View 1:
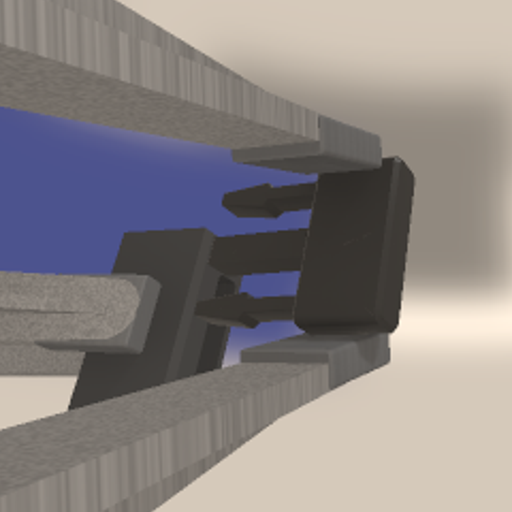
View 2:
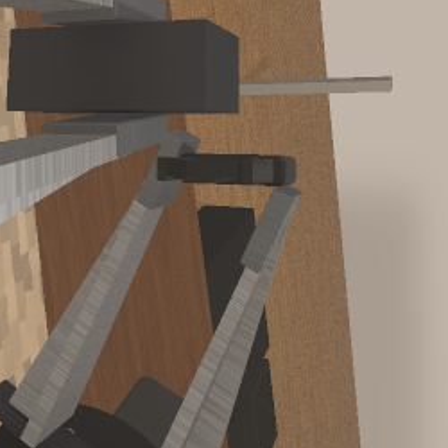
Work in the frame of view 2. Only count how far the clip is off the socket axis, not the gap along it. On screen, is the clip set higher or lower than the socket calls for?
lower
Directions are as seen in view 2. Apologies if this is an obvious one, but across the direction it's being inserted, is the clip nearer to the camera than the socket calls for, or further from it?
nearer
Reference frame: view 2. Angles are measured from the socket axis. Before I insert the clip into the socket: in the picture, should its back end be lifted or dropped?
Lifted
